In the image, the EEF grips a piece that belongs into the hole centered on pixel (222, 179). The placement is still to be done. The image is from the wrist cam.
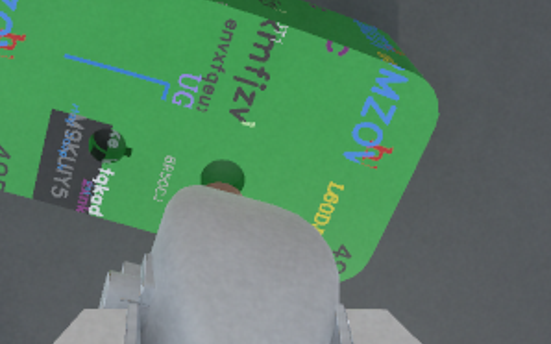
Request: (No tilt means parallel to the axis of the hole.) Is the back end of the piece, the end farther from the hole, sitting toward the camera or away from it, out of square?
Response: Away from it

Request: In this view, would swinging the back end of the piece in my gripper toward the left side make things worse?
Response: No

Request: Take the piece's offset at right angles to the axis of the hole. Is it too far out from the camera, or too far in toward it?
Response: Too far in toward the camera, 11.8 mm.

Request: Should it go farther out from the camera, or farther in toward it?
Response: Farther out from the camera, 11.8 mm.
